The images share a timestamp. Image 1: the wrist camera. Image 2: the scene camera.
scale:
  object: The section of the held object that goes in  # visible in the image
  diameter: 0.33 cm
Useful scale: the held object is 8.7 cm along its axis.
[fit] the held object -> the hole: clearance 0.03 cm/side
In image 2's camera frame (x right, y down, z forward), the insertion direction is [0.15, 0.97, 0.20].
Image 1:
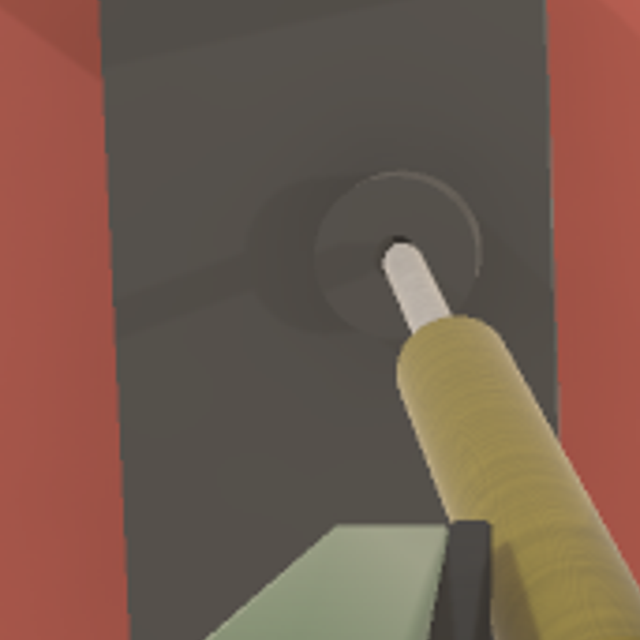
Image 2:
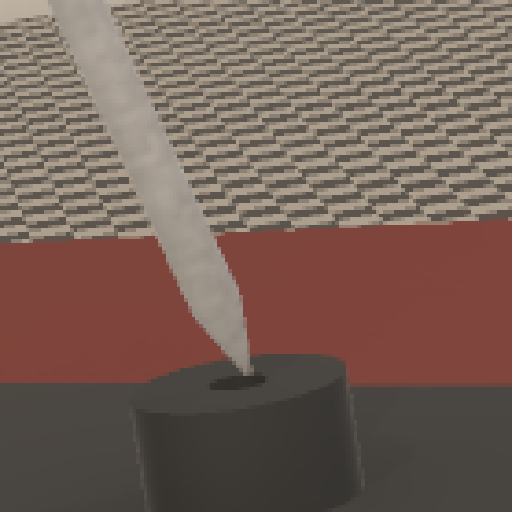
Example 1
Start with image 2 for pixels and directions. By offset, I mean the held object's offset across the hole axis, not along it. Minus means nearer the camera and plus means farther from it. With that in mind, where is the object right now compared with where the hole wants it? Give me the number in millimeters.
-0.6 mm
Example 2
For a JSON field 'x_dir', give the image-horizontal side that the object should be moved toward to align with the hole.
left
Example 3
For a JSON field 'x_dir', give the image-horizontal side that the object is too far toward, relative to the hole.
right
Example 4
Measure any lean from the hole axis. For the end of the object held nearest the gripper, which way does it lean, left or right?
left
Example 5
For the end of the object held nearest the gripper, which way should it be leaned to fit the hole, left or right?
right
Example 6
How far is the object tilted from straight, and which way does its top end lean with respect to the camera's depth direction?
3 degrees, top end toward the camera
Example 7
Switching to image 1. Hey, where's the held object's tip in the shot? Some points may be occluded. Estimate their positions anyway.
(395, 246)
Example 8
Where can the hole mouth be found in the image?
(395, 257)
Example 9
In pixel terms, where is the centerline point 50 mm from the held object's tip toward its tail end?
(492, 455)
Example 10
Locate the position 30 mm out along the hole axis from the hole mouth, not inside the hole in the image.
(362, 296)
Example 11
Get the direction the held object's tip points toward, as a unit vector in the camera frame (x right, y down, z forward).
[-0.20, -0.27, 0.94]
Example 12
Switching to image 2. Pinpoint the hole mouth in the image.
(237, 382)
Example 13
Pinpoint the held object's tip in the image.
(248, 373)
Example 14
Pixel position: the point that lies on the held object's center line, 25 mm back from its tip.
(87, 25)
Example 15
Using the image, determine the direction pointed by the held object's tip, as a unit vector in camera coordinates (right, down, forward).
[0.40, 0.88, 0.25]
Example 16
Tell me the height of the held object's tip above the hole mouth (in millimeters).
0.6 mm
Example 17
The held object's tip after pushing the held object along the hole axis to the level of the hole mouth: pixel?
(250, 383)
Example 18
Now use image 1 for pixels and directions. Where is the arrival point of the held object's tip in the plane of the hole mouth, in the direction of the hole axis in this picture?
(396, 246)
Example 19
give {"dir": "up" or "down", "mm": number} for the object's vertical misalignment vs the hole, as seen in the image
{"dir": "up", "mm": 1.0}
